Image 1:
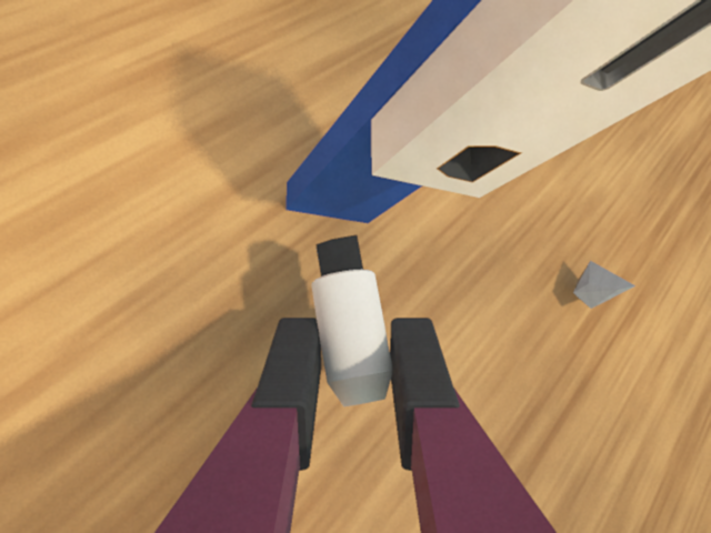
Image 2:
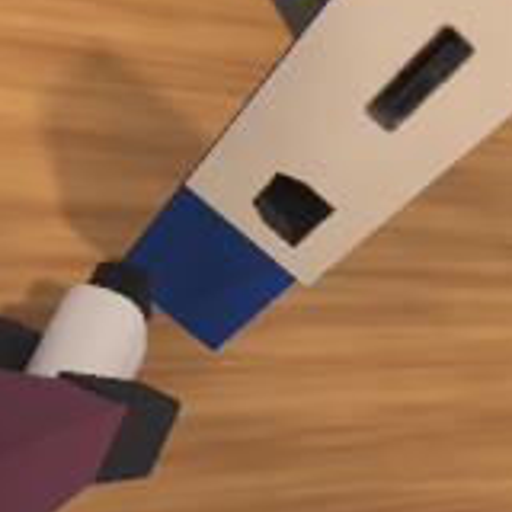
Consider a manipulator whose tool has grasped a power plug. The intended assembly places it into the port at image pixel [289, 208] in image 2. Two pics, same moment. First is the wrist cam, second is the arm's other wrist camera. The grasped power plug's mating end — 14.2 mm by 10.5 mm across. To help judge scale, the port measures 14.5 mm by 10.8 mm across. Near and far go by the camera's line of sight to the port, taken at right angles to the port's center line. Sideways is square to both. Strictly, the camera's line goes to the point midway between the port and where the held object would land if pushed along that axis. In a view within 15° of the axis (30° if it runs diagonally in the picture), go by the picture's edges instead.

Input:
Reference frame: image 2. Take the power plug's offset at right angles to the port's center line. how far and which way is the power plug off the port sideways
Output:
15.1 mm left

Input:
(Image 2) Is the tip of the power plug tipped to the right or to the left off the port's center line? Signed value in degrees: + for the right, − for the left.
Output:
-9.5

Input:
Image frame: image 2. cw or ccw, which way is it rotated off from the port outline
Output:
ccw

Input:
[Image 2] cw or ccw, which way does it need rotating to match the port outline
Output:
cw

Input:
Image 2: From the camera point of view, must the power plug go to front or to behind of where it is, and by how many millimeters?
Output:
To front, 39.3 mm

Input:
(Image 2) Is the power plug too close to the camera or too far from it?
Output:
Too far
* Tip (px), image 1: (337, 246)
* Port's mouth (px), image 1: (474, 163)
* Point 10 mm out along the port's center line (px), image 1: (477, 209)
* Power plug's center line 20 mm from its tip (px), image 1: (350, 321)
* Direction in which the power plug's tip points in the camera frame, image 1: [-0.17, -0.95, 0.24]
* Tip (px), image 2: (126, 284)
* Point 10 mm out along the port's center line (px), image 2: (262, 245)
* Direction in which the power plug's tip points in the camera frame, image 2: [0.29, -0.80, 0.53]
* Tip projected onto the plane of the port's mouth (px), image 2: (147, 258)
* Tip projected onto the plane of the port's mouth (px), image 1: (337, 217)

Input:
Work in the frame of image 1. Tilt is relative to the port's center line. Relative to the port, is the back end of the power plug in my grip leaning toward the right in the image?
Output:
Yes

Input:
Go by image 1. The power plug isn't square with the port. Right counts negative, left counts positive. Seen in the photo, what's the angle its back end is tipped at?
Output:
-9.8°
